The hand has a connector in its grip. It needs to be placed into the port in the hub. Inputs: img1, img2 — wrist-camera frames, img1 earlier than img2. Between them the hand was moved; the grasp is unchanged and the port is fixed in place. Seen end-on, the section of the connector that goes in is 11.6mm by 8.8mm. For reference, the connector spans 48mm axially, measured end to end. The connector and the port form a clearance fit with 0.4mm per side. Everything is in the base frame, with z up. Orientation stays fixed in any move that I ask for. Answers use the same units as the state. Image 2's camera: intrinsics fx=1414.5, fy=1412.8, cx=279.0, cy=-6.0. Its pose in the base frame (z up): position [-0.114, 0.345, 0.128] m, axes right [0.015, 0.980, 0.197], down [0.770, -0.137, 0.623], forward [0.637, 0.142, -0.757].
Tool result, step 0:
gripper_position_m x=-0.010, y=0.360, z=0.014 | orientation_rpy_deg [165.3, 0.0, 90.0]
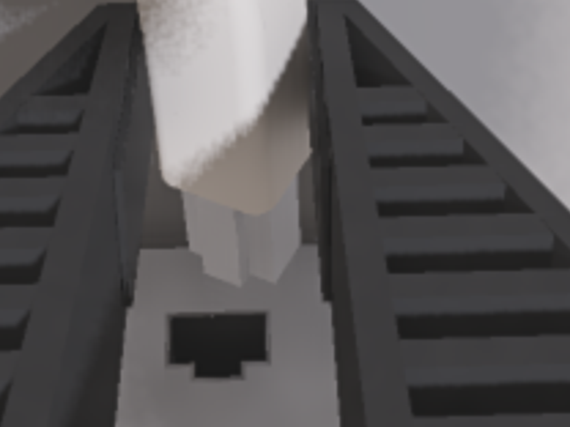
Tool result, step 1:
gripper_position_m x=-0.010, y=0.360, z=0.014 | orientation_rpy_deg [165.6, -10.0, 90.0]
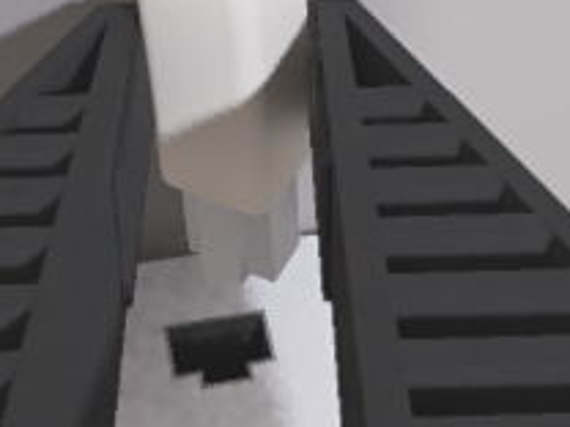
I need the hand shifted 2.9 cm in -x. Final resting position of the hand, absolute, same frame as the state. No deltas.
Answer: x=-0.039, y=0.360, z=0.014
